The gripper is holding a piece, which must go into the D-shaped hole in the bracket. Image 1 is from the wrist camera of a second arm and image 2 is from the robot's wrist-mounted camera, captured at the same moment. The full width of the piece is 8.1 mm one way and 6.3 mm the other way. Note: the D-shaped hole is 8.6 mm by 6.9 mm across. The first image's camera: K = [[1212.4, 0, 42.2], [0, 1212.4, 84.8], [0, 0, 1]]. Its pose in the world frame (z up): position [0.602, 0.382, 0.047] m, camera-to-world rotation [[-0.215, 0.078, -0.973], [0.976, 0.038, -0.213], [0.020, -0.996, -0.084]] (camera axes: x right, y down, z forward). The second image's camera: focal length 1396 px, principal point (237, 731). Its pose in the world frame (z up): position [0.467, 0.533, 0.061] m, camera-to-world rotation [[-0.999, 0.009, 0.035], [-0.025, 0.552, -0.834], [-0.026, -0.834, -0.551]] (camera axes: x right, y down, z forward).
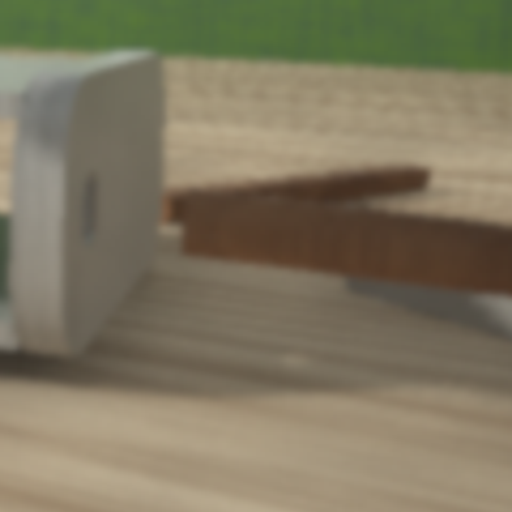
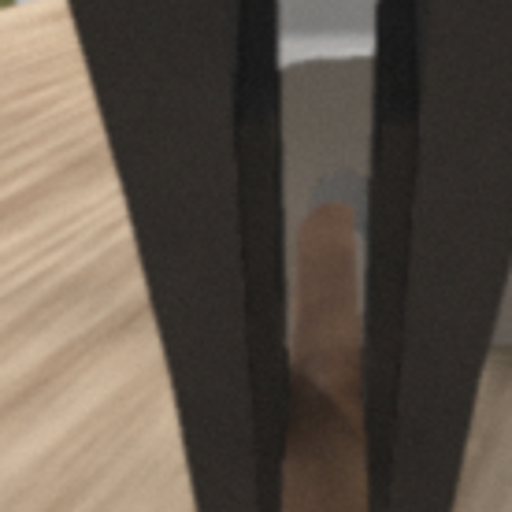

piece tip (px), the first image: (186, 221)
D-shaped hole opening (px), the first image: (90, 208)
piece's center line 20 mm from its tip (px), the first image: (361, 242)
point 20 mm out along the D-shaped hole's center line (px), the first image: (257, 220)
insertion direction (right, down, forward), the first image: [-0.97, -0.04, 0.25]
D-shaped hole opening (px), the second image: (346, 208)
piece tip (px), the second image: (333, 238)
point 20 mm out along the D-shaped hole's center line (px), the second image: (345, 252)
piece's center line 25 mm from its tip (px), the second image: (333, 316)
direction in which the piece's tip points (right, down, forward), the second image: [0.05, -0.60, 0.80]
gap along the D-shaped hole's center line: 12 mm
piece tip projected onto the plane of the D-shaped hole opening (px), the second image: (333, 213)
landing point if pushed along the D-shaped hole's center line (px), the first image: (87, 215)

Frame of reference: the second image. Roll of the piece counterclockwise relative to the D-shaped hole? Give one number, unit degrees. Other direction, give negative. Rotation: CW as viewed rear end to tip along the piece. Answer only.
0

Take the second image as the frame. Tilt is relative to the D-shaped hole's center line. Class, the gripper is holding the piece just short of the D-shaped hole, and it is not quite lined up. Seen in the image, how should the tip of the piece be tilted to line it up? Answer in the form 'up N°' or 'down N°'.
down 3°

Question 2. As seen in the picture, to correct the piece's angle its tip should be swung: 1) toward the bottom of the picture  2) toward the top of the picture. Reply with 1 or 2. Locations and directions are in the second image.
1
